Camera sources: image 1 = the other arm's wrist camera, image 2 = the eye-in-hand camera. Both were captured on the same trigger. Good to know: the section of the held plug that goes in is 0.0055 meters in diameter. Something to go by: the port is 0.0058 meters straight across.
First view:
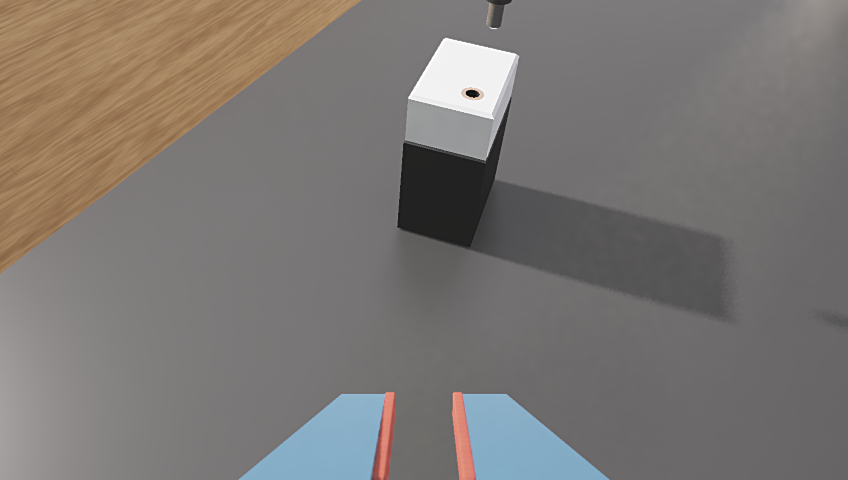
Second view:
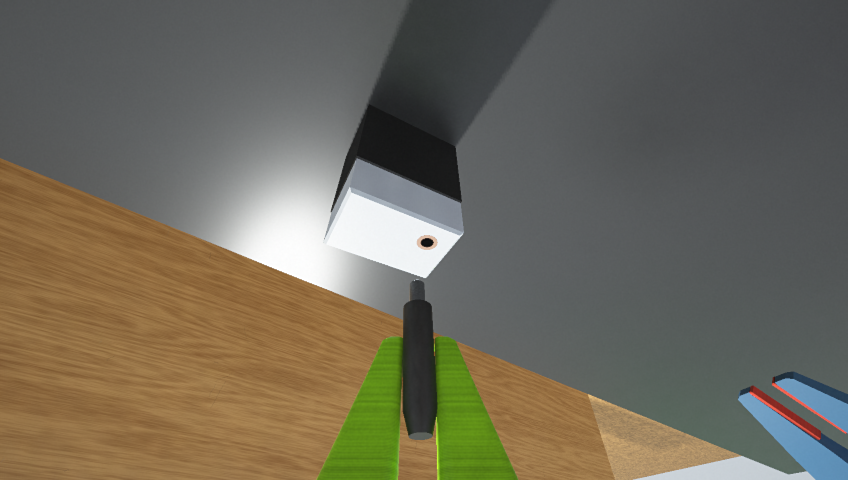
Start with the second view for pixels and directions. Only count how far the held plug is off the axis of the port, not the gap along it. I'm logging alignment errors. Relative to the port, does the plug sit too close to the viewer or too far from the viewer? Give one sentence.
It sits too close to the viewer.
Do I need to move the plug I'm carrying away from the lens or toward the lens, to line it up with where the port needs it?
I need to move it away from the lens.
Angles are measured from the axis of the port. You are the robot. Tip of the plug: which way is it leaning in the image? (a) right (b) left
b
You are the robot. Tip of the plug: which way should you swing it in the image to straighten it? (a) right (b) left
a
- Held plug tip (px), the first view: [493, 26]
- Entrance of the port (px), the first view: [472, 93]
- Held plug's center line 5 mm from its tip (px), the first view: [495, 13]
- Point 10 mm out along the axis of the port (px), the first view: [476, 71]
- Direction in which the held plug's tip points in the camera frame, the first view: [-0.08, 0.67, 0.74]
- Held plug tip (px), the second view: [417, 282]
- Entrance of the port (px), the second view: [427, 242]
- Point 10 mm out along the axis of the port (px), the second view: [427, 259]
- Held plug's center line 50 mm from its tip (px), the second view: [420, 428]
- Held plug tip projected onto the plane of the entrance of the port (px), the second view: [417, 233]
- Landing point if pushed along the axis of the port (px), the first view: [482, 87]
